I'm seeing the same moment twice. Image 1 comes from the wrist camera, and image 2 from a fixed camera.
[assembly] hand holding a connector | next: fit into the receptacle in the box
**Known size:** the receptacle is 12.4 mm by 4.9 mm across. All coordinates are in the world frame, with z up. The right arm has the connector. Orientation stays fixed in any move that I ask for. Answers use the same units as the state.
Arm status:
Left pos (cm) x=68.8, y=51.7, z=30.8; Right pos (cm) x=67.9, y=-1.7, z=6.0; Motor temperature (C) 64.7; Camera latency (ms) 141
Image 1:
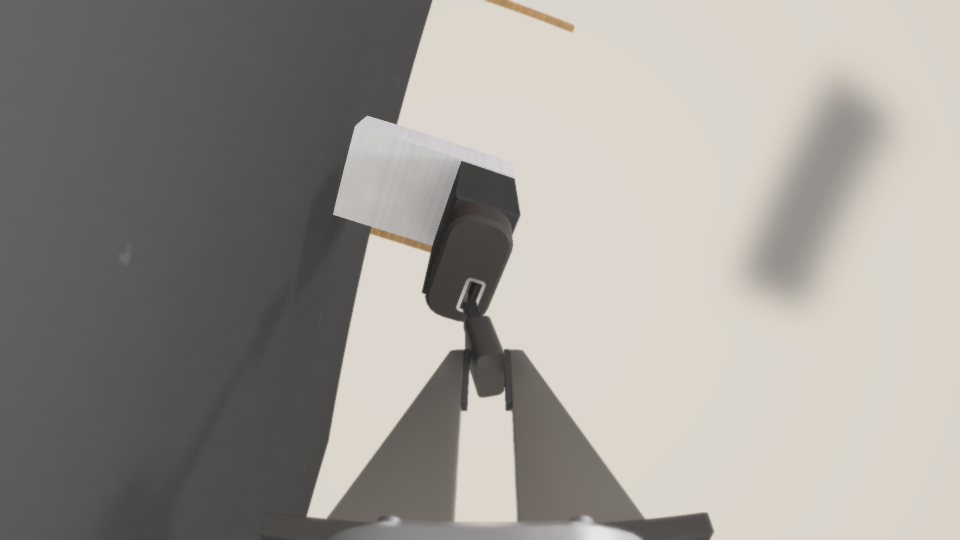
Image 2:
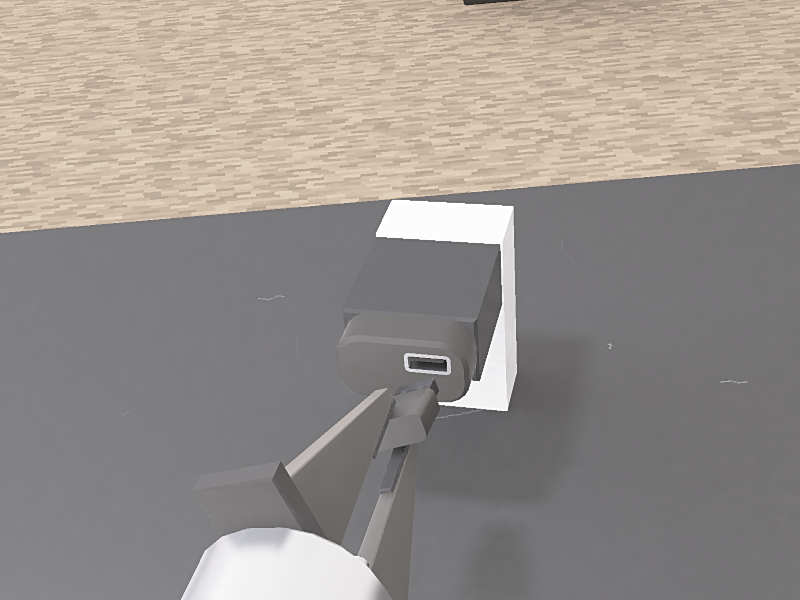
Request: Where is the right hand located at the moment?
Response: x=67.9, y=-1.7, z=6.0
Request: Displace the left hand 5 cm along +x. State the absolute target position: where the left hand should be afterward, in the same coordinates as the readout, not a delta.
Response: x=73.8, y=51.7, z=30.8
